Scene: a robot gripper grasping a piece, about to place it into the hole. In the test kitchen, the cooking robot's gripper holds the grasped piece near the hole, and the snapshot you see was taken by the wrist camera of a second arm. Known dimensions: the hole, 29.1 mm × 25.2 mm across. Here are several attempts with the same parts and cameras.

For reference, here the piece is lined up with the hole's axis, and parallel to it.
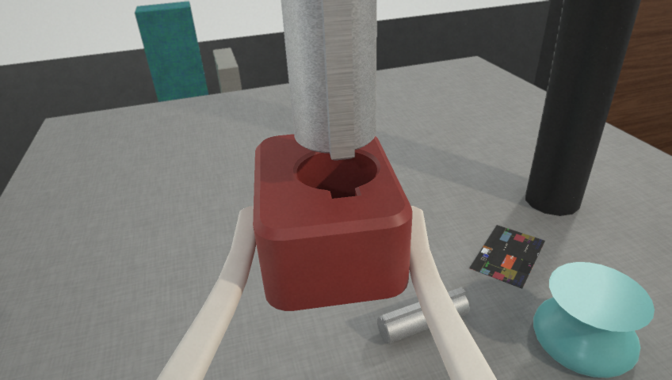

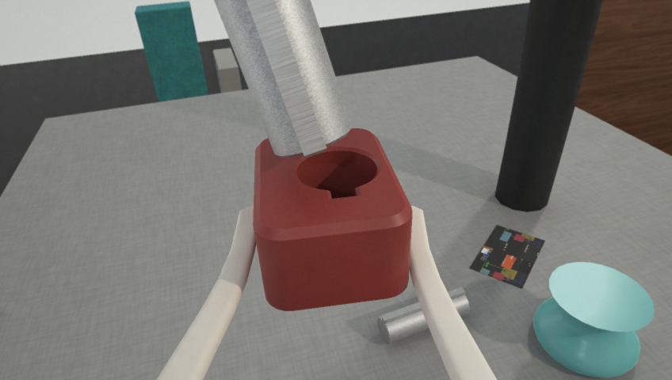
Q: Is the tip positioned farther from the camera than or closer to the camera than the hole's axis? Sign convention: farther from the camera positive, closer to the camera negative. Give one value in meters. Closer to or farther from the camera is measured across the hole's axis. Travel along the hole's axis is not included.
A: -0.001
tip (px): (313, 141)

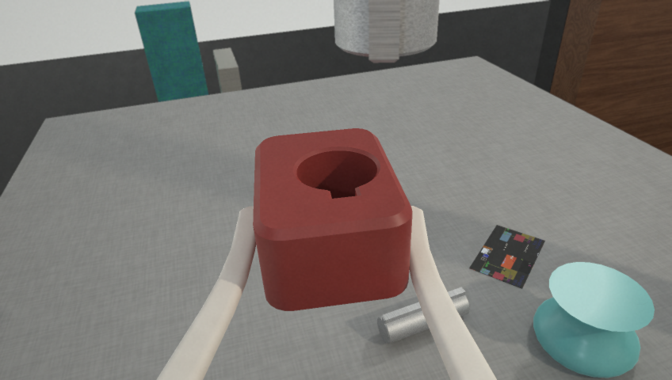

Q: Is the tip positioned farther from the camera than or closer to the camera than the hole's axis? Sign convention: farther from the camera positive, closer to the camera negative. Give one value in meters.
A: -0.011
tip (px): (385, 43)

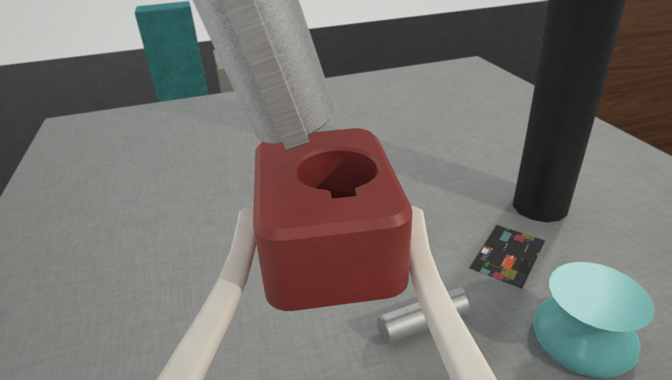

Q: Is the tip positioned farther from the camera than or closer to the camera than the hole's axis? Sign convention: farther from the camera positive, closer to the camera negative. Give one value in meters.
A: -0.001
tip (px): (295, 121)

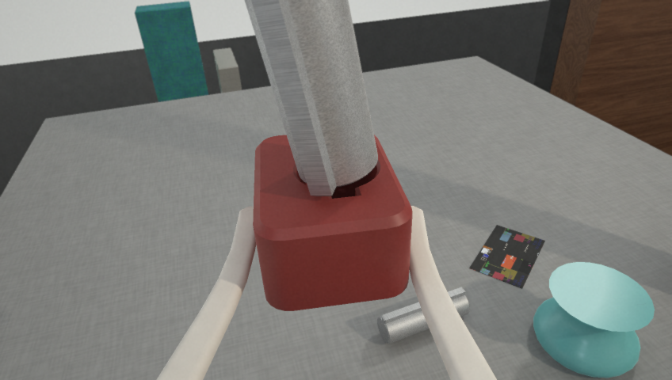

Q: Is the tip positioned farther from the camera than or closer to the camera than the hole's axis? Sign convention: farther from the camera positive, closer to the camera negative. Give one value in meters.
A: -0.004
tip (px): (338, 165)

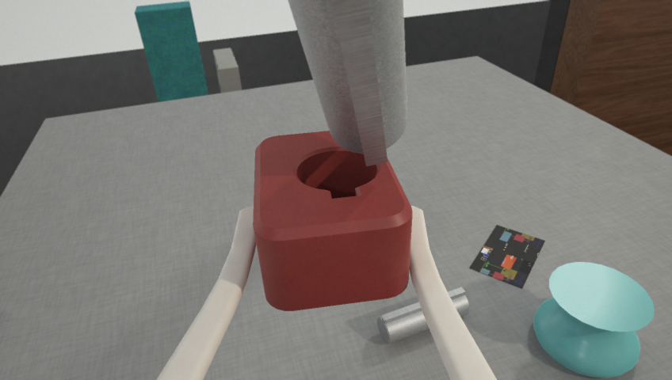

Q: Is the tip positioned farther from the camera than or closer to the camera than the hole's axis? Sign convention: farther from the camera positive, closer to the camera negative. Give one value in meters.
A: +0.006
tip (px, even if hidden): (367, 121)

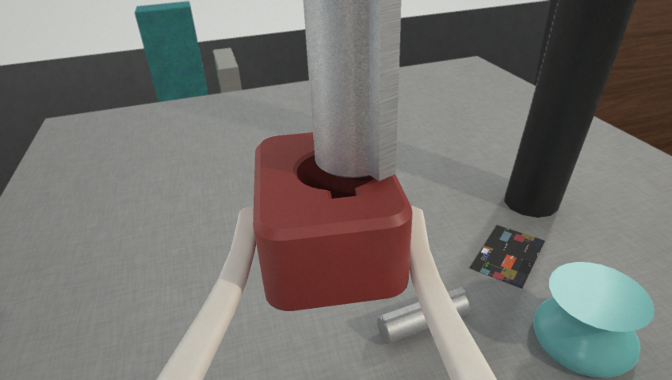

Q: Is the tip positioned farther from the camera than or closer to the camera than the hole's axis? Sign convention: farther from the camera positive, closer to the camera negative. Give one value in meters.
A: +0.002
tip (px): (353, 159)

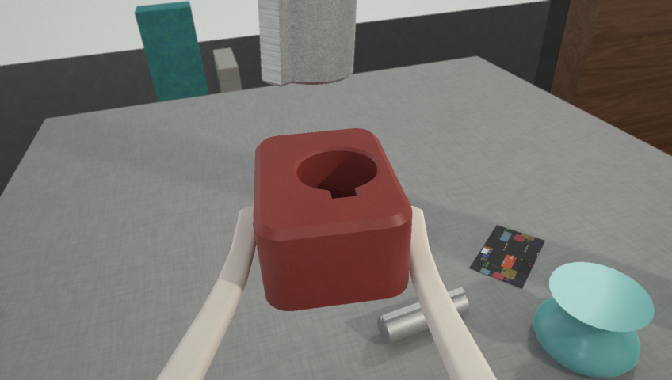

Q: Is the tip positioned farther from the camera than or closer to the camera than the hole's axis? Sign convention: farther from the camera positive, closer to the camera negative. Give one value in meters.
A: +0.002
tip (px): (309, 72)
